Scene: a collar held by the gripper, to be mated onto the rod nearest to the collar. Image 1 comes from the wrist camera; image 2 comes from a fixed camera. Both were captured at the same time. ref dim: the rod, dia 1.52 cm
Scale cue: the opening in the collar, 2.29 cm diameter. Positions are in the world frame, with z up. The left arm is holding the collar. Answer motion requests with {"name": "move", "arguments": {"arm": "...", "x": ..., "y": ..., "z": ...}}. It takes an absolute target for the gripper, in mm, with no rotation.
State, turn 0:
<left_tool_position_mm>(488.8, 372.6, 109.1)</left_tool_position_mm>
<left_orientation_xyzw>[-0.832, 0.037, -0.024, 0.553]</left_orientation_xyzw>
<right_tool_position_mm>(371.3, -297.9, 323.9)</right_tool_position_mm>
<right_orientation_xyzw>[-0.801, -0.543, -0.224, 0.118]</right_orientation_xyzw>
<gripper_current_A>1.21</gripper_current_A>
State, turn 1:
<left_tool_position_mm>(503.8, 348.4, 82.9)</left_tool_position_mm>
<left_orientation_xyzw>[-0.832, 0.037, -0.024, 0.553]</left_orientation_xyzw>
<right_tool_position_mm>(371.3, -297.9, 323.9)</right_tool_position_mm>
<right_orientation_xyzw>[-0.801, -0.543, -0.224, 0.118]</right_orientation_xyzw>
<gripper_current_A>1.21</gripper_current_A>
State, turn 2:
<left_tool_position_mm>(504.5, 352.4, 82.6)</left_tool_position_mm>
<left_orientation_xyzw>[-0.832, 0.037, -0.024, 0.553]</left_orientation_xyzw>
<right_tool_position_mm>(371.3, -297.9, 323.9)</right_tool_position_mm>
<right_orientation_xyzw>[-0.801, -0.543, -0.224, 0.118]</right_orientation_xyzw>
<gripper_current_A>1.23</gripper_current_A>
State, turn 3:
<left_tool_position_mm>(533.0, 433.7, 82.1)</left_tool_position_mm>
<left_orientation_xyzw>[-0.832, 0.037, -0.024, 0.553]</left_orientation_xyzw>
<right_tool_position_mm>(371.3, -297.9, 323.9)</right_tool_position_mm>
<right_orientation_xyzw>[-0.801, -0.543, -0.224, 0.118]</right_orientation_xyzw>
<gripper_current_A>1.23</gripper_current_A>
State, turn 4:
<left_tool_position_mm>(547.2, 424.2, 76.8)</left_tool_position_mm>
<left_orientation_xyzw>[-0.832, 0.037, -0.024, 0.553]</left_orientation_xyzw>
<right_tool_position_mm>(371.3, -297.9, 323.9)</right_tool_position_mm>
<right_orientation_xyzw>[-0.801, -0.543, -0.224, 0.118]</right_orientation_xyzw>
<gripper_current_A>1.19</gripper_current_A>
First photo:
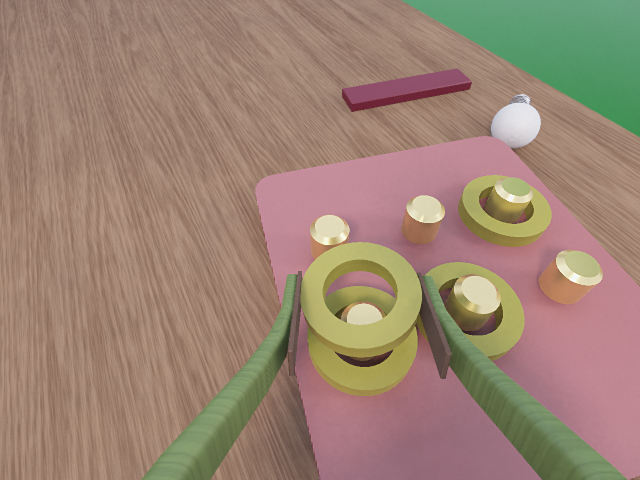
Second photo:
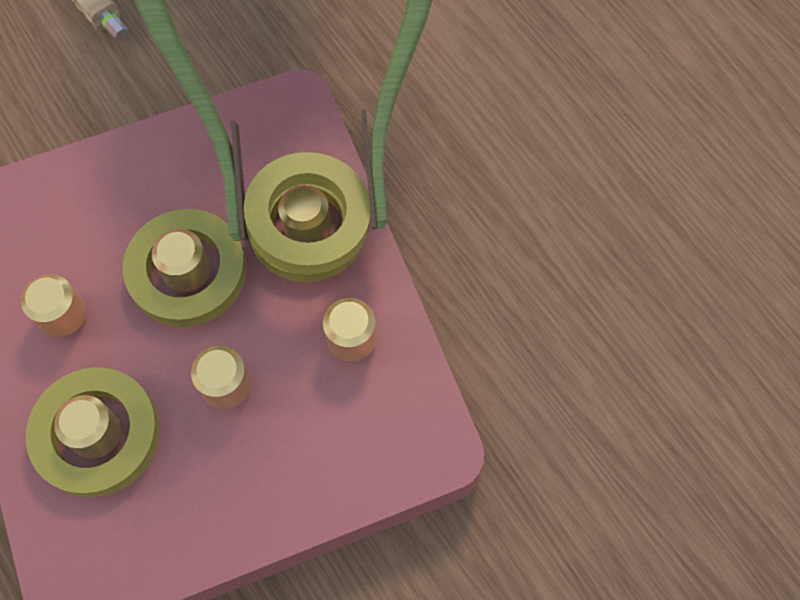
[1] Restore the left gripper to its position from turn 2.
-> {"name": "move", "arguments": {"arm": "left", "x": 504.5, "y": 352.4, "z": 82.6}}
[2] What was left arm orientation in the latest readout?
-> [-0.832, 0.037, -0.024, 0.553]
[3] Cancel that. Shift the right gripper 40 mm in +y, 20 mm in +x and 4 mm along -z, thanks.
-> {"name": "move", "arguments": {"arm": "right", "x": 391.3, "y": -257.9, "z": 319.9}}
